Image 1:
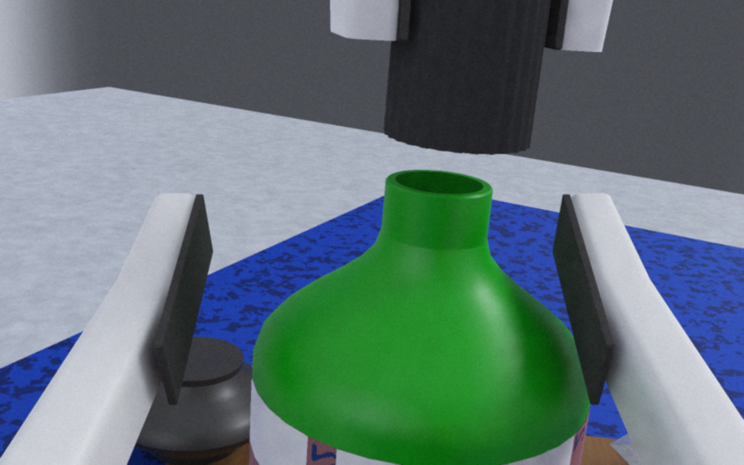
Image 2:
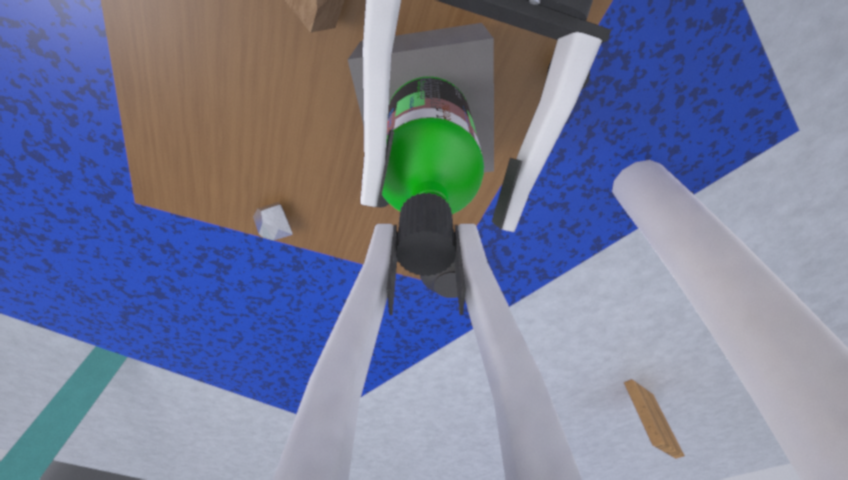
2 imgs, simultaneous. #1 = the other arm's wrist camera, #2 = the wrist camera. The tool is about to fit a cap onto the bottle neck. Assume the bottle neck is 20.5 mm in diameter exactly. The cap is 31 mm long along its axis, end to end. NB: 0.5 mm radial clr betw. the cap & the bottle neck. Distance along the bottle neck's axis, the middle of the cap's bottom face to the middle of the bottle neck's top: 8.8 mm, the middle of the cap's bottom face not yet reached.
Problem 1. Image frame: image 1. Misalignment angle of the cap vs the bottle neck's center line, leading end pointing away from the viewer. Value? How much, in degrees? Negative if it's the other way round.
0
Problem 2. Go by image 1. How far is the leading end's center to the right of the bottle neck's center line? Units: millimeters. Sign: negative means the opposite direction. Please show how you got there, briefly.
Leading end at (456,137), bottle neck at (439,182)
Gap along the axis ≈ 8.8 mm
Pushed straight on, it lands at (451,183)
Its miss has a component of 12.4 px to the right
Scale that way ≈ 5.27 px/mm
Offset = 12.4 / 5.27 = 2.4 mm
So: 2.4
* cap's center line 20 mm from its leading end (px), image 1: (468,28)
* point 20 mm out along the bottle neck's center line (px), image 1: (449,76)
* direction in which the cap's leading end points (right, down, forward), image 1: [-0.08, 0.95, 0.31]
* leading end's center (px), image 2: (425,215)
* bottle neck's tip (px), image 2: (429,206)
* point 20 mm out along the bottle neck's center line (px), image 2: (430,229)
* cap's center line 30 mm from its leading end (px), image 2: (425,253)
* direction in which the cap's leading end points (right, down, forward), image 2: [0.01, -0.63, 0.77]
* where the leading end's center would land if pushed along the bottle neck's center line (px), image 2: (425,205)
